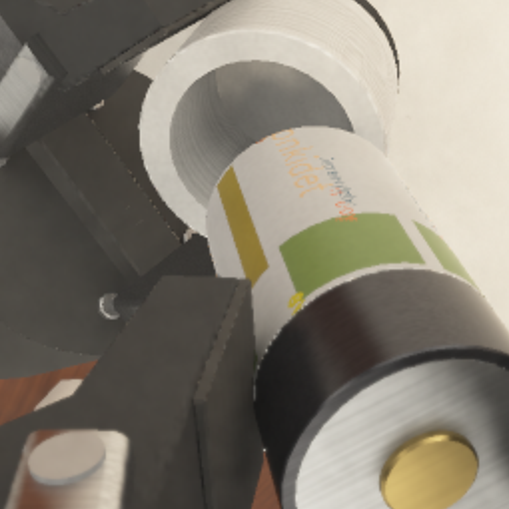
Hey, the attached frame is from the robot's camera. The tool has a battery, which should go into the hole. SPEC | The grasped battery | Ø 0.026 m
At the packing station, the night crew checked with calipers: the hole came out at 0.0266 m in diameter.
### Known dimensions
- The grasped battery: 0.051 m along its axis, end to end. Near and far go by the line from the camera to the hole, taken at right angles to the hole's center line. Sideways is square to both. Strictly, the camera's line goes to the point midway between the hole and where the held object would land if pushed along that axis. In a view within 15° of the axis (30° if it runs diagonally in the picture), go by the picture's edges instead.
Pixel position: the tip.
(308, 217)

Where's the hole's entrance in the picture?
(264, 150)

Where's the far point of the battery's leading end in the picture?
(279, 301)

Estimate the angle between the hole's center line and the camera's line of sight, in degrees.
25

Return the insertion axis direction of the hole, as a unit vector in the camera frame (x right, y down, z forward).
[-0.05, -0.46, 0.88]

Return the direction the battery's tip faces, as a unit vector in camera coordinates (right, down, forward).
[-0.38, -0.46, 0.80]

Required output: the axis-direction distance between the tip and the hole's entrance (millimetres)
14.9

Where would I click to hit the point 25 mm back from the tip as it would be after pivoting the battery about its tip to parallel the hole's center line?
(277, 321)

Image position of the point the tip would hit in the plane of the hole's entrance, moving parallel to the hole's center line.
(322, 171)

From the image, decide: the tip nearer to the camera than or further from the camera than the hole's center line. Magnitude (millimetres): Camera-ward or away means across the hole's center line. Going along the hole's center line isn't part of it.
0.0 mm

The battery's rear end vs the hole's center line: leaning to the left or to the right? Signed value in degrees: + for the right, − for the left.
19

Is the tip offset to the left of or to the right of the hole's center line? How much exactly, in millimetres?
8.6 mm right

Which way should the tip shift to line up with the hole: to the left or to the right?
Left
